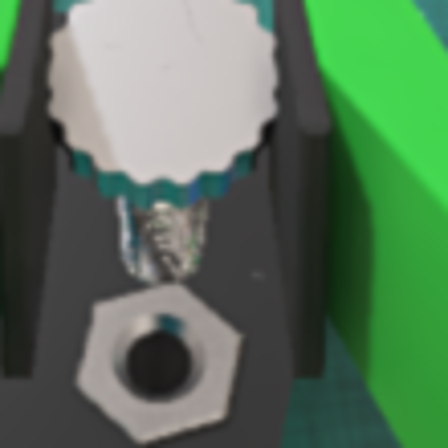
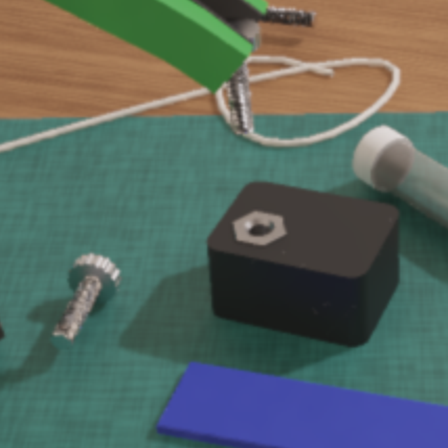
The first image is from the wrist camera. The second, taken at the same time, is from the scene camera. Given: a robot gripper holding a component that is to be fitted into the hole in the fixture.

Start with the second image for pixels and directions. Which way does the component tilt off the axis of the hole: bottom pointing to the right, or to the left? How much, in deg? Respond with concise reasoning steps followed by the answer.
Bottom at (242, 129)
20 mm back along its center line: (237, 79)
If it were straight, that would be at (239, 79)
The difference has a component of 2.0 px to the left
At about 2.93 px/mm, that's 2.0 / 2.93 = 0.7 mm
Its rear end leans asin(0.7 / 20) = 2° that way, so its bottom points to the right
Answer: 2 deg right
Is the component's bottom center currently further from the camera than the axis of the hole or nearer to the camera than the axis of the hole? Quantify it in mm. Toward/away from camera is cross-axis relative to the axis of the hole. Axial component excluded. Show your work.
The second image: bottom at (242, 129), hole at (259, 227)
The first image: bottom at (162, 249), hole at (159, 357)
Let g be the gap along the axis, d the offset away from the second image's camera, and s the offset to the right in the second image
s ≈ -3.8 mm
In the second image it looks 34.2 mm out along the axis: 0.81 g + 0.58 d = 34.2
In the first image it looks -0.1 mm across the axis (right is positive): -0.97 d - 0.25 s = -0.1
Solving: g = 41.4 mm, d = 1.1 mm
Answer: 1.1 mm further
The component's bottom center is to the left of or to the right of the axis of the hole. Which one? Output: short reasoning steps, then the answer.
Bottom at (242, 129), hole at (259, 227)
Gap along the axis ≈ 41.4 mm
Pushed straight in, it lands at (248, 226)
Its miss has a component of 10.5 px to the left
Scale that way ≈ 2.78 px/mm
Offset = 10.5 / 2.78 = 3.8 mm
Answer: Left
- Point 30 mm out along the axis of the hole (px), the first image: (163, 258)
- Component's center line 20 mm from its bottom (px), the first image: (162, 168)
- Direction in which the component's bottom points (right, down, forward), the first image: [0.00, 0.48, 0.88]
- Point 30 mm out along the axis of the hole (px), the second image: (254, 157)
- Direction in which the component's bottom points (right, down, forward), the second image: [0.09, 0.87, 0.49]
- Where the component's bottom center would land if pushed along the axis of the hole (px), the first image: (156, 389)
